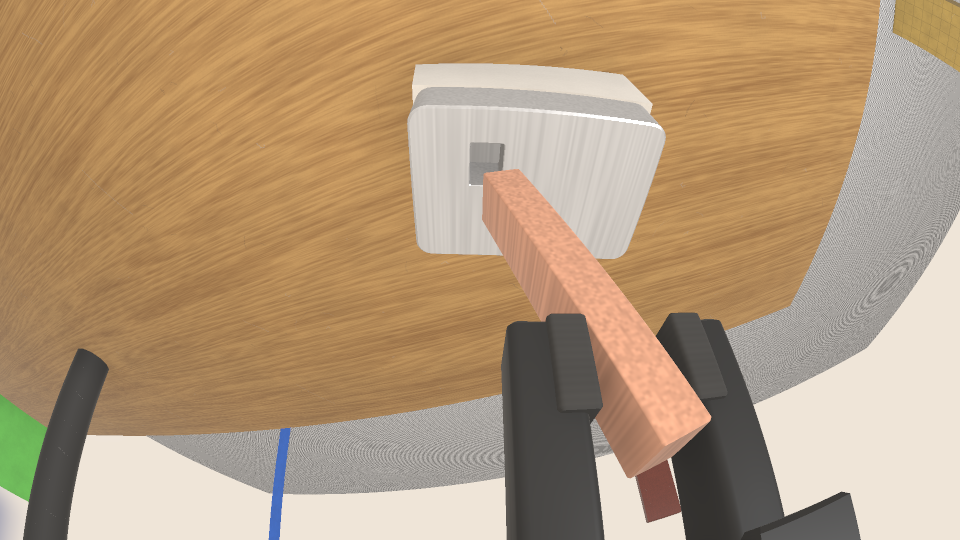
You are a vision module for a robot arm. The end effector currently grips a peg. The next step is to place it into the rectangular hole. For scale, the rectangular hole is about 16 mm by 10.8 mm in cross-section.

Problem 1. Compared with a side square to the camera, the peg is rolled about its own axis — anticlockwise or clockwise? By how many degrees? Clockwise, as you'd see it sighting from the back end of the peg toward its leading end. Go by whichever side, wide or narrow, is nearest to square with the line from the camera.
clockwise, 33 degrees
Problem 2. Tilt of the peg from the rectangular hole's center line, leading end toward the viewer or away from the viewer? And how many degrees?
away, 1 degree
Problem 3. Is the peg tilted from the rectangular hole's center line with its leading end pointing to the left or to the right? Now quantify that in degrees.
left, 18 degrees
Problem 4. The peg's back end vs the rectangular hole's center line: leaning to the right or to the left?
right
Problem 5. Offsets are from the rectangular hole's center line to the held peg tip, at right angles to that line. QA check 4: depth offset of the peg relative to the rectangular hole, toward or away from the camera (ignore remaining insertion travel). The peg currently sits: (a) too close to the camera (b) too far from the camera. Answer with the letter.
a
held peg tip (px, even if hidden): (499, 194)
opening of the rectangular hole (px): (486, 165)
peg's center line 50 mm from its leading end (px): (590, 326)
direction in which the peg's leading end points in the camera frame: [-0.31, -0.66, 0.69]
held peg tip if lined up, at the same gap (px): (487, 199)
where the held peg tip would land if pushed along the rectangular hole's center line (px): (496, 160)
